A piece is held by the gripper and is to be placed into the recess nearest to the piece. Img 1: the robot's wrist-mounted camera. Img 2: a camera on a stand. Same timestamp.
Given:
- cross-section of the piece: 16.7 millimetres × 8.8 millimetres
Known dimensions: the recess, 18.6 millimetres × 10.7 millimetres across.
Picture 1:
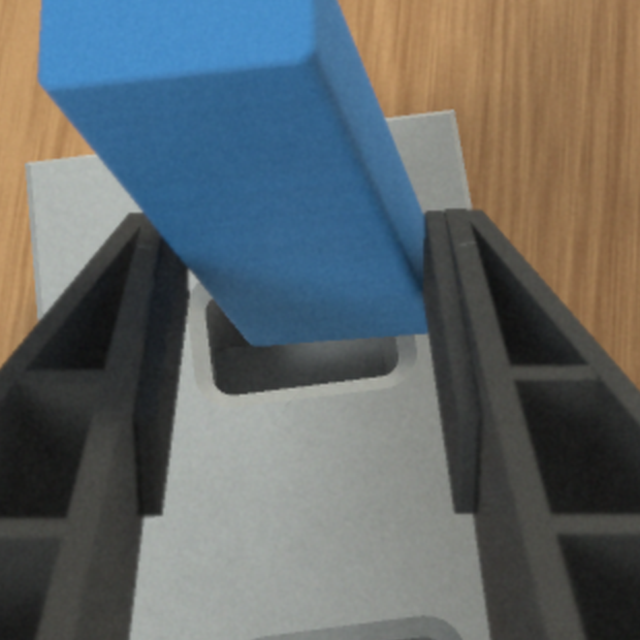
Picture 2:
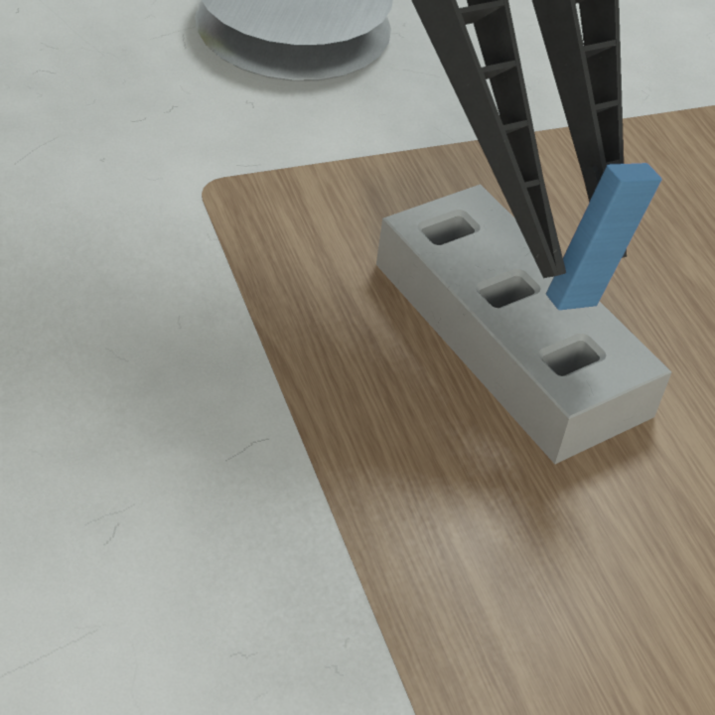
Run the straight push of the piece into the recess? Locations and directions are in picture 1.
Not yet. Tilt the piece's top 12 degrees right, pivoting on its bottom. Turn it 7 degrees counterclockwise, as seen from its top. Move the piece 4 mm left and 4 mm farther from the camera. Then push it straight in.
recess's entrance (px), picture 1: (301, 329)
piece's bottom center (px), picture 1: (341, 292)
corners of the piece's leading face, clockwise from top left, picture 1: (246, 252), (435, 235), (439, 333), (246, 347)
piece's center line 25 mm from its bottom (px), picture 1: (275, 180)
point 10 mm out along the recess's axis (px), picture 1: (300, 296)
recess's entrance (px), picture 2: (572, 354)
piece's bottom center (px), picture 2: (571, 299)
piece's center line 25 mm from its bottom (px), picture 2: (601, 240)
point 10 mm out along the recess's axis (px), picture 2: (578, 333)
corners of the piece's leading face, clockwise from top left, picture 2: (544, 293), (583, 289), (598, 306), (558, 311)
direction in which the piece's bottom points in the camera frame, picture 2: [-0.27, 0.73, 0.63]
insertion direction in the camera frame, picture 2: [-0.09, 0.69, 0.72]
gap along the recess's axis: 23 mm
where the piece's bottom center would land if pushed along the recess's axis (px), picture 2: (557, 348)
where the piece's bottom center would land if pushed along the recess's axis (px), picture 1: (337, 370)
